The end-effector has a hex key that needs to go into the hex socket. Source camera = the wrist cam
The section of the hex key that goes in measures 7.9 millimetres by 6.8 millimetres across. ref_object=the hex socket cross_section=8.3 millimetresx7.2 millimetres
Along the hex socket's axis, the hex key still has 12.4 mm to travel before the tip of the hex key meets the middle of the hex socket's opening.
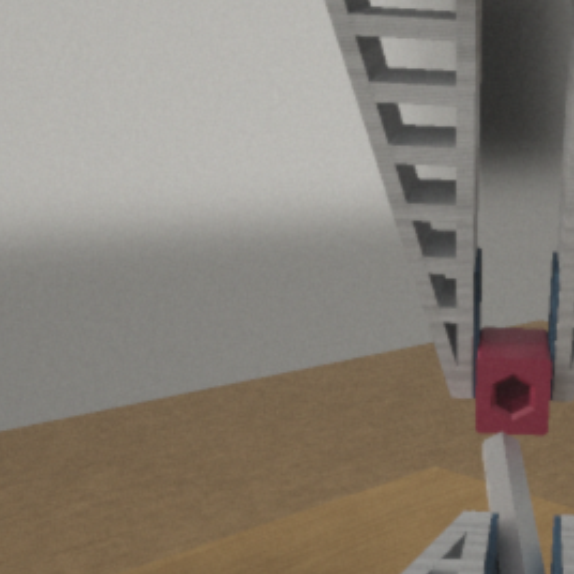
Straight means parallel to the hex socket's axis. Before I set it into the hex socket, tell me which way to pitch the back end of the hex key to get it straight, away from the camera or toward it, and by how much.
Toward the camera by 6°
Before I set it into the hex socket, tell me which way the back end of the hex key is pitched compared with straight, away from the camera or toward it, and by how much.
Away from the camera by 6°
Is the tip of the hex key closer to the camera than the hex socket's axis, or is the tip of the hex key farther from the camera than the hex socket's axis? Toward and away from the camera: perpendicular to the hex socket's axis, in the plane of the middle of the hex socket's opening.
farther
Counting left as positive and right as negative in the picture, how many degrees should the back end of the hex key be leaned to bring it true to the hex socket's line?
6°
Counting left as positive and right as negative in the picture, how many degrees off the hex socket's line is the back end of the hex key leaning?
-6°
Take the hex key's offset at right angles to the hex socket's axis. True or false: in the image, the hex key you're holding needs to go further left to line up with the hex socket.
False
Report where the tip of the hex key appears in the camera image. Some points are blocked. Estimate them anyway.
(500, 448)
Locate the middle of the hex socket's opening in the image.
(512, 397)
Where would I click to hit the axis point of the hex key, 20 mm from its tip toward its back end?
(509, 505)
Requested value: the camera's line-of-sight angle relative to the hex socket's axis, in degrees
20
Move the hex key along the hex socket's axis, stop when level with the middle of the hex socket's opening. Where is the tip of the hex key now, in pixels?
(501, 424)
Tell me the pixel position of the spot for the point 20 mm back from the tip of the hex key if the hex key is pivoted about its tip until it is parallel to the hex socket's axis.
(498, 494)
